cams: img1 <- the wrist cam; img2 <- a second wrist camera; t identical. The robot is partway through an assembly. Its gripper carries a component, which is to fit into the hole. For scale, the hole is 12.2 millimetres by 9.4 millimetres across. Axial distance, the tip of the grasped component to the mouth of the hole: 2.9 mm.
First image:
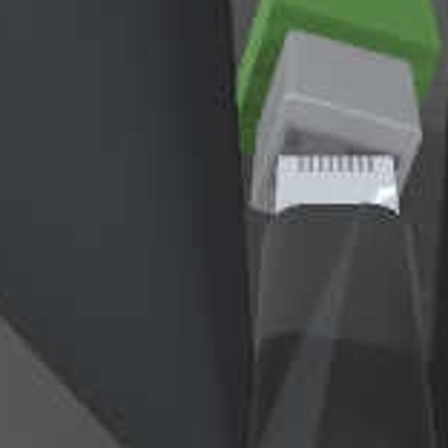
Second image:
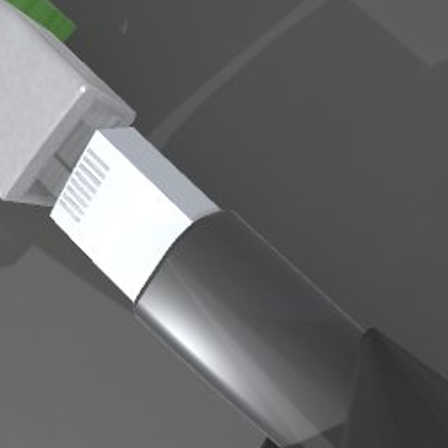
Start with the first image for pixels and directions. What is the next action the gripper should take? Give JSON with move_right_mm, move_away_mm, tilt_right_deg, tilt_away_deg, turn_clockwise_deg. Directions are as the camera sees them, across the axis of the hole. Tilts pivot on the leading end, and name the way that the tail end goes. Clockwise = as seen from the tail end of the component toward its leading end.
{"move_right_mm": 0.0, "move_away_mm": 0.0, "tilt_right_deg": 0, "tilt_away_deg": 0, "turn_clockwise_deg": 17}
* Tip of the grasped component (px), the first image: (335, 183)
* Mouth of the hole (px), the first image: (335, 171)
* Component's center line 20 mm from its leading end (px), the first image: (338, 285)
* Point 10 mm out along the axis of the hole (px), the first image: (336, 216)
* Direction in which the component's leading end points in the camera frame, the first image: [0.01, -0.62, 0.79]
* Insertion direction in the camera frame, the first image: [0.01, -0.62, 0.79]
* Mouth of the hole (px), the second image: (73, 153)
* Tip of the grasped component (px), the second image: (89, 169)
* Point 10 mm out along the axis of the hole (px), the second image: (130, 210)
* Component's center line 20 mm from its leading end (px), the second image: (213, 290)
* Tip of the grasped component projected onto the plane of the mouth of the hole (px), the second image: (73, 153)
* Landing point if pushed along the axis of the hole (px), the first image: (335, 171)
